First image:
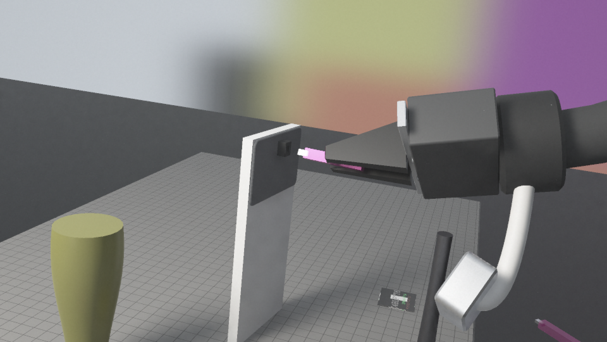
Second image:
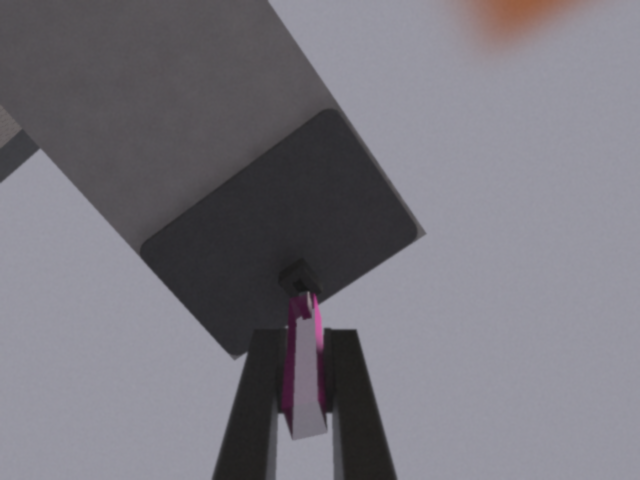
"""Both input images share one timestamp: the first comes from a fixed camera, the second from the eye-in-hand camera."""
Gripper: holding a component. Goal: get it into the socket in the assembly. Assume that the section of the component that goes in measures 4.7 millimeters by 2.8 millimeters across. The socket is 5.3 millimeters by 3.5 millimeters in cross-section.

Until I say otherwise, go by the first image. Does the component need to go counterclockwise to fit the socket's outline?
Yes
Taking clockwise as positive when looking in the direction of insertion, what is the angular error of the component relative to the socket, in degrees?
21°
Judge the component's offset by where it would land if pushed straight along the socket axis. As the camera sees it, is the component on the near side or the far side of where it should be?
the near side
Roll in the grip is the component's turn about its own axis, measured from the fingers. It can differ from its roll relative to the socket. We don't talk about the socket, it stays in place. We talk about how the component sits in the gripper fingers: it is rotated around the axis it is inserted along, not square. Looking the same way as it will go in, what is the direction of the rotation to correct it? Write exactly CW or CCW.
CW
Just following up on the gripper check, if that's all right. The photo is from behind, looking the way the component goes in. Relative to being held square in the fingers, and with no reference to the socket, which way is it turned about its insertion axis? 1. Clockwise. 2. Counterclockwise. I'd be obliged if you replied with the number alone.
2
